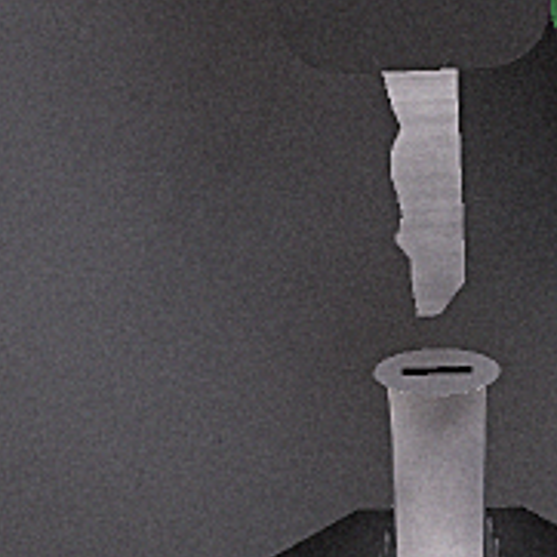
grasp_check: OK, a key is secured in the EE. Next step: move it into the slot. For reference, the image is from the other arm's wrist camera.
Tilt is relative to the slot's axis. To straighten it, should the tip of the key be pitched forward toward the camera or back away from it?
The tip should be pitched back away from the camera.
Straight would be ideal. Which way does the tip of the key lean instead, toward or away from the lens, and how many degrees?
Toward the lens, 5.4°
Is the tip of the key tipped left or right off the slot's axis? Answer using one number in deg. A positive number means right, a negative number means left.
1.1
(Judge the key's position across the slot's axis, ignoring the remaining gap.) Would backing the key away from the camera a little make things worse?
No
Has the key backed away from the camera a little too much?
No
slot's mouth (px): [436, 371]
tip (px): [428, 312]
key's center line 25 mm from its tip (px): [414, 37]
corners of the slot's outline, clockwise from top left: [402, 368], [471, 366], [472, 374], [401, 375]
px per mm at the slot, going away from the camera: 3.5
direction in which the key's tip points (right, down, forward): [0.06, 0.97, 0.25]
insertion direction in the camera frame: [0.04, 0.94, 0.34]
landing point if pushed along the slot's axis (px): [430, 408]
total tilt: 5.5°
